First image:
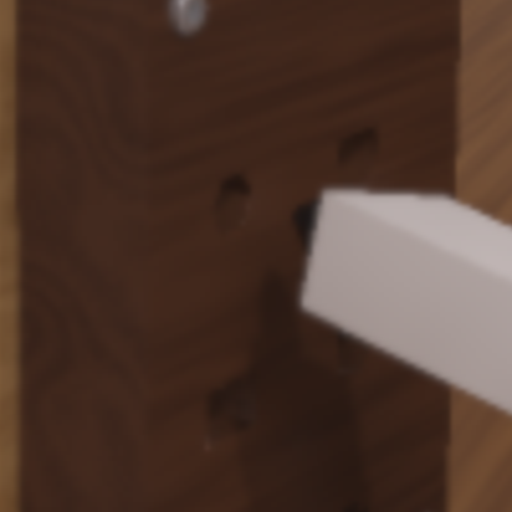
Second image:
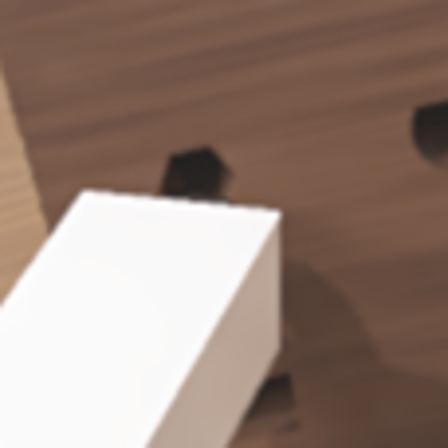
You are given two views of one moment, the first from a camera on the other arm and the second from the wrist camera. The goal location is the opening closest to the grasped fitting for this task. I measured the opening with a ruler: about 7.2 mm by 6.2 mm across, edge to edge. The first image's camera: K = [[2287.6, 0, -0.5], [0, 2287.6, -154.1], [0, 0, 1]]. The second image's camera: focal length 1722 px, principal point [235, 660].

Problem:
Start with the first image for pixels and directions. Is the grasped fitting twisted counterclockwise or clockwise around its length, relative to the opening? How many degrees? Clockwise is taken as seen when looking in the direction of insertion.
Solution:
12 degrees clockwise

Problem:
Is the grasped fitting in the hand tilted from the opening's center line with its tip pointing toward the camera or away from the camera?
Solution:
away

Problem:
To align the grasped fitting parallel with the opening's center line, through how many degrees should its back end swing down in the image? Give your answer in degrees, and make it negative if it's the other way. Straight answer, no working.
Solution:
-7

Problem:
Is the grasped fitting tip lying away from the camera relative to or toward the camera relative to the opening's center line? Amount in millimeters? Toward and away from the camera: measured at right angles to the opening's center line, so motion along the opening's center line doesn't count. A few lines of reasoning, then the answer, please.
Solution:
The first image: tip at [301, 215], opening at [233, 204]
The second image: tip at [221, 209], opening at [197, 184]
Let g be the gap along the axis, d the offset away from the first image's camera, and s the offset downward in the first image
s ≈ -0.7 mm
In the first image it looks 7.2 mm out along the axis: 0.83 g + 0.56 d = 7.2
In the second image it looks 1.8 mm across the axis (right is positive): 0.97 d - 0.25 s = 1.8
Solving: g = 7.5 mm, d = 1.7 mm
So: 1.7 mm away
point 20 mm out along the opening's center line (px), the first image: [391, 247]
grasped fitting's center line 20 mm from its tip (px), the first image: [425, 276]
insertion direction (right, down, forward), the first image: [-0.74, -0.11, 0.67]
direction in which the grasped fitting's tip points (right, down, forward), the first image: [-0.50, -0.16, 0.85]
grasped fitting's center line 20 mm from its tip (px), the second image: [155, 316]
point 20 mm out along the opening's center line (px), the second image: [204, 269]
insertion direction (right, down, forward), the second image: [-0.05, -0.57, 0.82]
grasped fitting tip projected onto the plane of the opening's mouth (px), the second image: [217, 179]
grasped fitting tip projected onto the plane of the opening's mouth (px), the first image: [243, 200]
